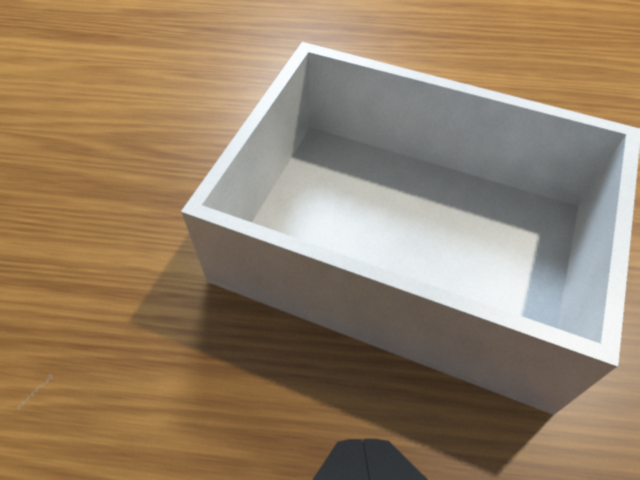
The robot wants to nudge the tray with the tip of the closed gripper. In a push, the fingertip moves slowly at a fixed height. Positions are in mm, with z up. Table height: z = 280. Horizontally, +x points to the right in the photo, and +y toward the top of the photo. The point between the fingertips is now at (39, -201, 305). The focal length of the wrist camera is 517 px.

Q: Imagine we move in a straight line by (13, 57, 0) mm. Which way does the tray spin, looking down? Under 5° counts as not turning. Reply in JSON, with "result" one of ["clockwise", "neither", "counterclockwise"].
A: {"result": "neither"}

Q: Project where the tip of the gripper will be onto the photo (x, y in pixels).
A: (399, 241)
